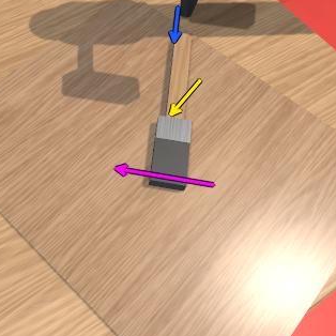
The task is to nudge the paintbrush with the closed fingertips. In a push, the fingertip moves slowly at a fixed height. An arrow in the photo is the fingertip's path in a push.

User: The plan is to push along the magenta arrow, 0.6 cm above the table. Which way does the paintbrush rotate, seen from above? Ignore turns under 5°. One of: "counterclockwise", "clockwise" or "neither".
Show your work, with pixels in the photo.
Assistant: The push goes from (212, 184) to (116, 168).
In the photo, it goes mostly left.
The center of mass is at (174, 113).
The push's line passes below the center of mass.
Pushing left, below the center of mass, turns it clockwise.
Answer: clockwise
